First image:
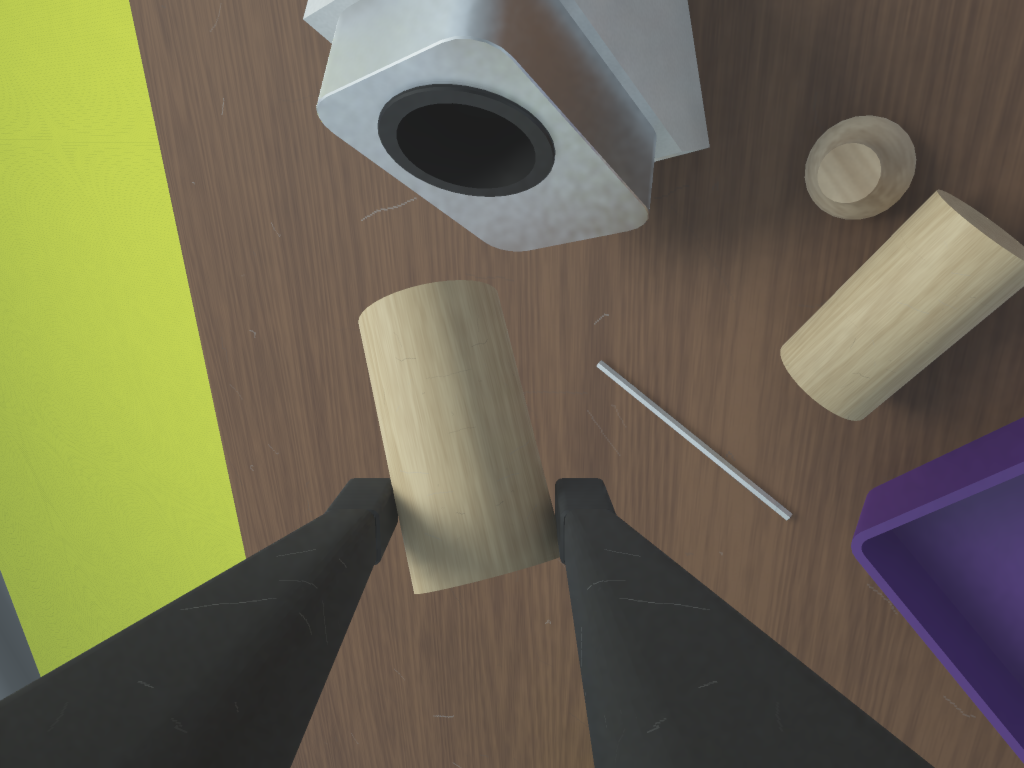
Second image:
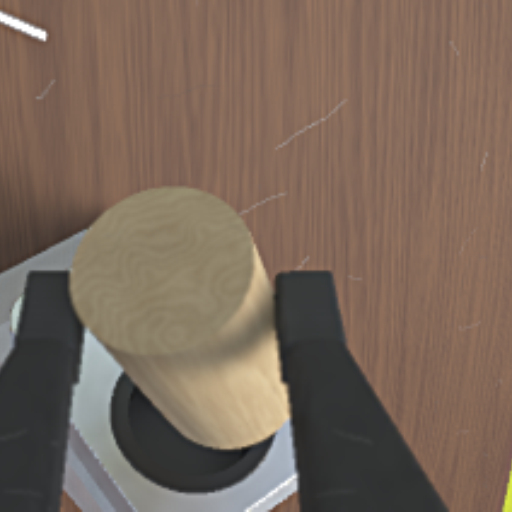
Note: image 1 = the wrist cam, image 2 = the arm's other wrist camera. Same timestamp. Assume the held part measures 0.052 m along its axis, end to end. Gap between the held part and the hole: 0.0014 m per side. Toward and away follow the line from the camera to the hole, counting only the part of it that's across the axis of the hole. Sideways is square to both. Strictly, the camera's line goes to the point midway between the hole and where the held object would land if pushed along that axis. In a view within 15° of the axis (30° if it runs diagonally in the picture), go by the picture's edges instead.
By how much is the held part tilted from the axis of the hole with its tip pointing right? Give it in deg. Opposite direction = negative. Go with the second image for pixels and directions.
+20

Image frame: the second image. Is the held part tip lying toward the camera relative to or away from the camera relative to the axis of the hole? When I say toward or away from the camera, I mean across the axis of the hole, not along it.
toward

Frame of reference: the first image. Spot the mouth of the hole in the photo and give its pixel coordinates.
(466, 150)

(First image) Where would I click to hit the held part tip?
(429, 310)

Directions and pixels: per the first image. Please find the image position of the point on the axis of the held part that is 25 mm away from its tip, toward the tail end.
(457, 430)

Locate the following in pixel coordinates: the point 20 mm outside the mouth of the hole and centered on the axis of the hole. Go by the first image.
(451, 231)

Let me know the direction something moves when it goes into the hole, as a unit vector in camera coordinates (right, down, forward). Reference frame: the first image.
[0.14, -0.96, 0.25]

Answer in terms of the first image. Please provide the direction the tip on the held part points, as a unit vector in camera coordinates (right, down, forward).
[-0.24, -0.95, 0.21]

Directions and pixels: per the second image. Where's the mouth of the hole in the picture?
(195, 412)

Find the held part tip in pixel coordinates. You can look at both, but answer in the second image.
(230, 380)

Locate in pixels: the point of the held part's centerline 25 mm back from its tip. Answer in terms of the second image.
(201, 334)

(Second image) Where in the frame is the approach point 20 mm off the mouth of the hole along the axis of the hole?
(209, 388)

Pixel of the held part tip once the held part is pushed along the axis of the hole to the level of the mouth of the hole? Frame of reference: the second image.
(198, 430)

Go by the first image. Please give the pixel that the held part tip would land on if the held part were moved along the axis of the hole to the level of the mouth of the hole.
(461, 137)
